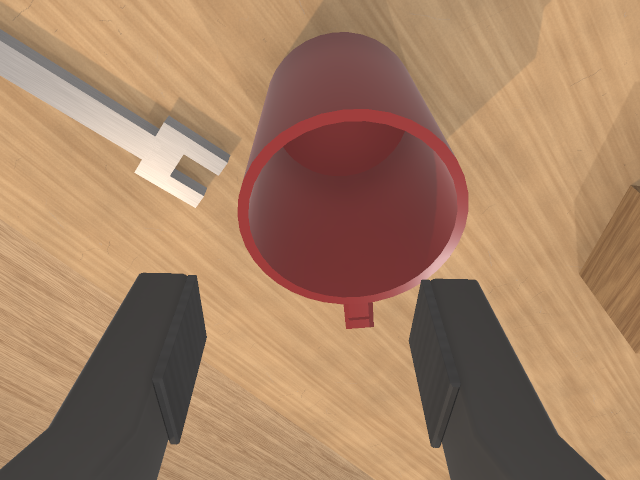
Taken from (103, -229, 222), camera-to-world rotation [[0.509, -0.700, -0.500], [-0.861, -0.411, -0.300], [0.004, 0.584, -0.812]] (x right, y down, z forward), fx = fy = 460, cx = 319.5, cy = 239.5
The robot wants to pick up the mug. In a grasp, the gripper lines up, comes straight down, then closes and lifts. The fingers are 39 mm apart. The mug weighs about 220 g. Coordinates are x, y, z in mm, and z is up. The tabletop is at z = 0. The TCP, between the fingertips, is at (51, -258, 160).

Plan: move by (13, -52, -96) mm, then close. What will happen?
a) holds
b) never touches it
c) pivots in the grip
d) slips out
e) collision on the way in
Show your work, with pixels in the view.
Open fingertips: (398, 154) and (502, 156)
Their height above the table: 64 mm
Way in: clear.
The fingers overlap it by 34 mm from their tips.
Width at the pads: 5 mm
Once gripped, the pads press on it head-on.
Weight: about 220 g
Center of mass: (345, 162), 36 mm horizontally from the middle of where it's gripped
The pads can hold that.
Answer: a
